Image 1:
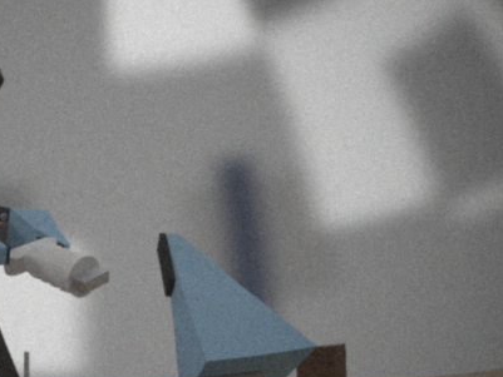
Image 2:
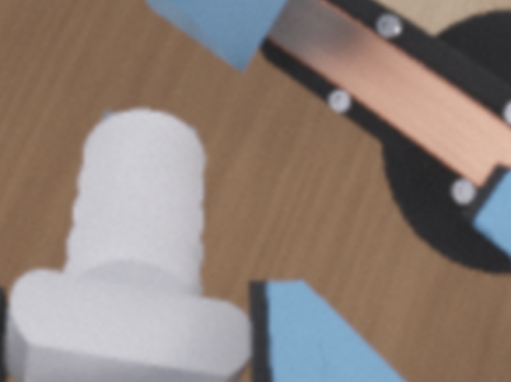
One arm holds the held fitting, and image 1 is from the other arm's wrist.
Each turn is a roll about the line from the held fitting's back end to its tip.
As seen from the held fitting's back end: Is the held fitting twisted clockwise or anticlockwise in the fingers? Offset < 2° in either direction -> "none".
clockwise
